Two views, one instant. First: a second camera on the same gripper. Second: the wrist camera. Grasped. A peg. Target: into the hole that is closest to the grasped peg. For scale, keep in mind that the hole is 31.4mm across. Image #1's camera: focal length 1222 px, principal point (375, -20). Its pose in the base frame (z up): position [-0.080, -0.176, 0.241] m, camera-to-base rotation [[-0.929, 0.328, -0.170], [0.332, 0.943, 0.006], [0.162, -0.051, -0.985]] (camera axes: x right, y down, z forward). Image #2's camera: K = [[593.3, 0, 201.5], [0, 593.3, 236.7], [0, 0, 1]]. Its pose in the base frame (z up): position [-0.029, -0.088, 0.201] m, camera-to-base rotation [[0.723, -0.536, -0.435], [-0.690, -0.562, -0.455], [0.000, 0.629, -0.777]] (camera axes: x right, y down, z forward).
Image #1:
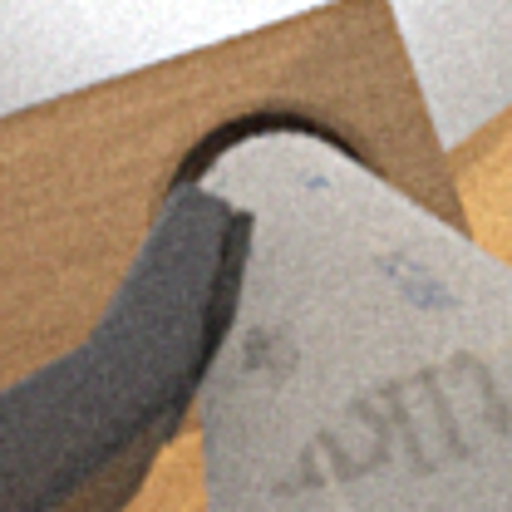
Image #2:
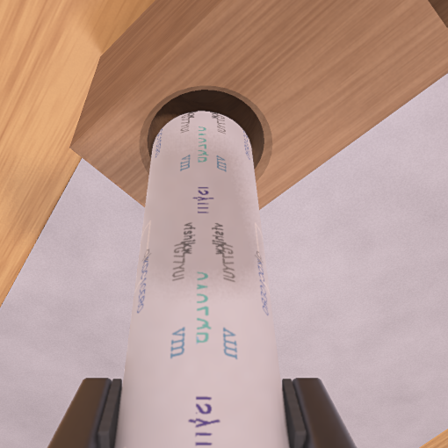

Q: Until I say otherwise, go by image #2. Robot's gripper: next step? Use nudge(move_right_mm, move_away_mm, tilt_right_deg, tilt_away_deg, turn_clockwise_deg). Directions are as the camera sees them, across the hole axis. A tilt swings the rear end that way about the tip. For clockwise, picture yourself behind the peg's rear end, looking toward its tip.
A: nudge(1.0, -0.1, 0, 0, 0)

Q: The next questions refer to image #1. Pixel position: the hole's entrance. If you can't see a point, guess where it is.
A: (272, 220)

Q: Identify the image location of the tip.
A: (280, 224)

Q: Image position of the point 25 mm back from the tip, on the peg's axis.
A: (297, 254)

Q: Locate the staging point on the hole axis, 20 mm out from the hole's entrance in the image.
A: (284, 242)

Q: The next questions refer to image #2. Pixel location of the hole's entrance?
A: (205, 148)

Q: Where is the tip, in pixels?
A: (202, 152)

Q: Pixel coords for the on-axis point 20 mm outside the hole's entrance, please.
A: (206, 190)

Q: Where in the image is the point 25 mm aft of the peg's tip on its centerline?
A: (202, 209)

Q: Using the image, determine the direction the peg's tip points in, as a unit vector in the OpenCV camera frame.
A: [0.00, -0.63, 0.78]

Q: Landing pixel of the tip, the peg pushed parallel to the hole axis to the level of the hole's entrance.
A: (202, 148)

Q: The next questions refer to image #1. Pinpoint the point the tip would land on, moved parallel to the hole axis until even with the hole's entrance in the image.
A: (279, 222)
